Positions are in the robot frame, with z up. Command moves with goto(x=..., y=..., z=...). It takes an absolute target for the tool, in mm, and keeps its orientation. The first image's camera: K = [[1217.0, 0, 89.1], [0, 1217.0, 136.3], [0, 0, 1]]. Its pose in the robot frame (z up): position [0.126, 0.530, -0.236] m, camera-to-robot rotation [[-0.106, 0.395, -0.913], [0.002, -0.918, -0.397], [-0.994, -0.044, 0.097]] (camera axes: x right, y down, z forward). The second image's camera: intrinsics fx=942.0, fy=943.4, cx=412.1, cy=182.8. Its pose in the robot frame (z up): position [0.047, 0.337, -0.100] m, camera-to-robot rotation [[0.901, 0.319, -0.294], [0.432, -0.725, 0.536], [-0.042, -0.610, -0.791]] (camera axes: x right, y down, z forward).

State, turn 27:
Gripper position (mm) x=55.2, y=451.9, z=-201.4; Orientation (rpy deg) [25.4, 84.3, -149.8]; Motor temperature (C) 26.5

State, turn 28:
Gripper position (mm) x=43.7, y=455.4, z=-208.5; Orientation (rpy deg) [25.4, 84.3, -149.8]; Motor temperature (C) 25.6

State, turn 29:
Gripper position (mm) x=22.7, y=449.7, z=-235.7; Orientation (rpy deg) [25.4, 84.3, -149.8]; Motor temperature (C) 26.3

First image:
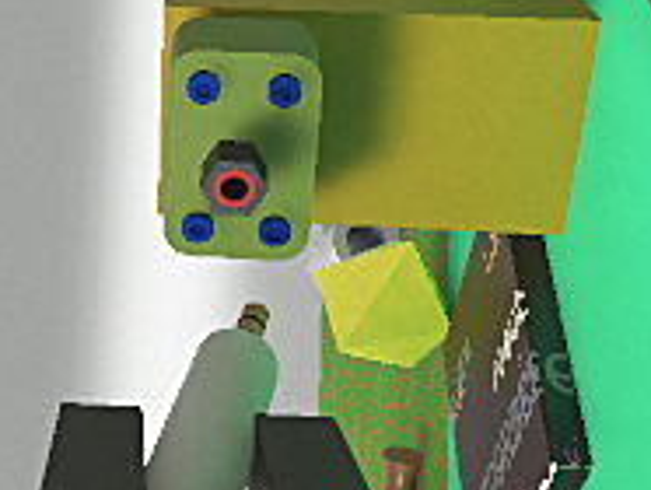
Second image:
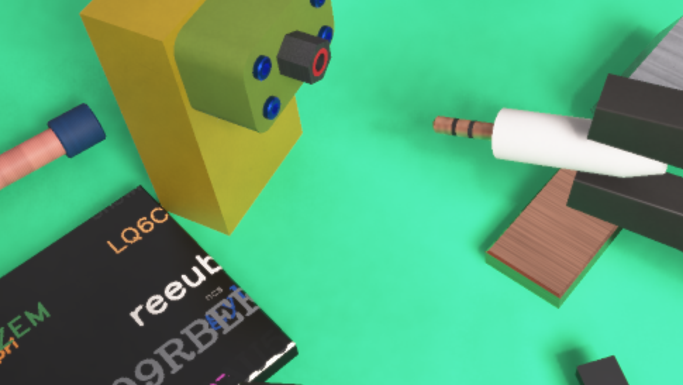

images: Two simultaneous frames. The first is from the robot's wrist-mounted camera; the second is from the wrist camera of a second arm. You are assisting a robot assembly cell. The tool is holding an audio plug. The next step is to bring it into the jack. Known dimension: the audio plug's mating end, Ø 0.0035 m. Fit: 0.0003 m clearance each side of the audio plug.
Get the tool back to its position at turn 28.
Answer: goto(x=43.7, y=455.4, z=-208.5)
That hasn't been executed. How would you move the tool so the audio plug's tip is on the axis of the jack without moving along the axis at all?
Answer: goto(x=22.7, y=453.4, z=-232.8)
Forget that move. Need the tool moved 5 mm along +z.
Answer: goto(x=22.7, y=449.7, z=-230.7)
